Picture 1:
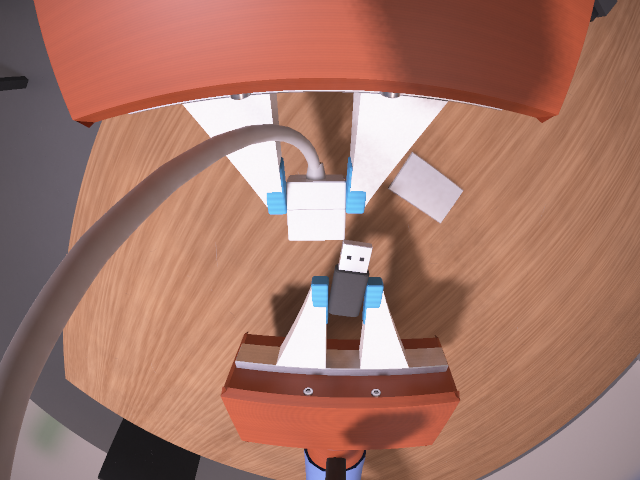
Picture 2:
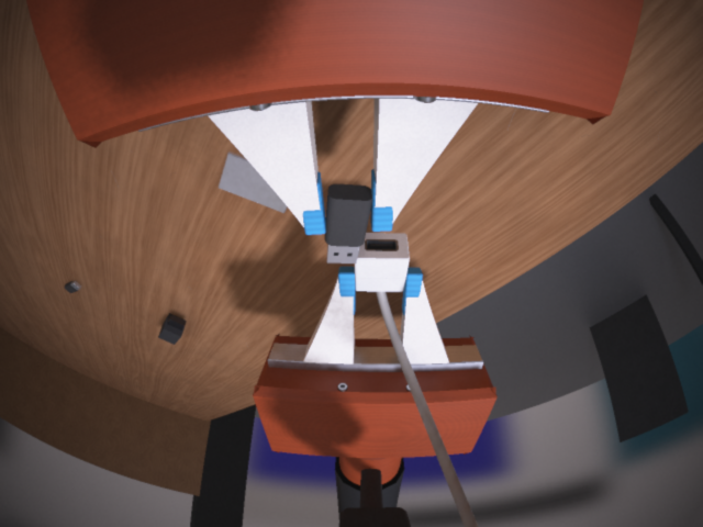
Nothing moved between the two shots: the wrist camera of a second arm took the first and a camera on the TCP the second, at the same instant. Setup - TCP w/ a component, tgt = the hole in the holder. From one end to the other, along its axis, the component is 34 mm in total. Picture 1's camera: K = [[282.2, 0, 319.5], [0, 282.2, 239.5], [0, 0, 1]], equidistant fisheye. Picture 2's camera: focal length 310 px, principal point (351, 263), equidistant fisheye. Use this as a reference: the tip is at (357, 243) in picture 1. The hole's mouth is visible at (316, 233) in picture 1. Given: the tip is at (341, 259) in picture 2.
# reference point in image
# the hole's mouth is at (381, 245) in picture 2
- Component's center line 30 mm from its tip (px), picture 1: (345, 302)
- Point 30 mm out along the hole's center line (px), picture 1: (317, 291)
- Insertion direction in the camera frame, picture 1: [-0.01, -0.91, -0.41]
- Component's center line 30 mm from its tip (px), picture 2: (349, 202)
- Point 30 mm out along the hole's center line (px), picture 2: (385, 188)
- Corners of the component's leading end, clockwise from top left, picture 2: (326, 254), (356, 255), (356, 264), (326, 263)
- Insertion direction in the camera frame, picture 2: [0.03, 0.63, 0.78]
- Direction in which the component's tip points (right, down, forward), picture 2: [-0.11, 0.63, 0.77]
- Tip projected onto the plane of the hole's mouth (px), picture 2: (341, 260)
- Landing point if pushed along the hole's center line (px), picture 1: (357, 241)
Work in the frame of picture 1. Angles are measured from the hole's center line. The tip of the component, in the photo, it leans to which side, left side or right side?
right
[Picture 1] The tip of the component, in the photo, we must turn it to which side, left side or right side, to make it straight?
left
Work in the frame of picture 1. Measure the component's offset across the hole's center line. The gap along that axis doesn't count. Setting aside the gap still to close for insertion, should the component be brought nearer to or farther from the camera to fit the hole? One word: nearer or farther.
farther
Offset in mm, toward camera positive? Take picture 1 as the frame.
7.5 mm
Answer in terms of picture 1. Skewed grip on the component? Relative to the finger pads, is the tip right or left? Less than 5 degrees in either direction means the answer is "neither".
Right
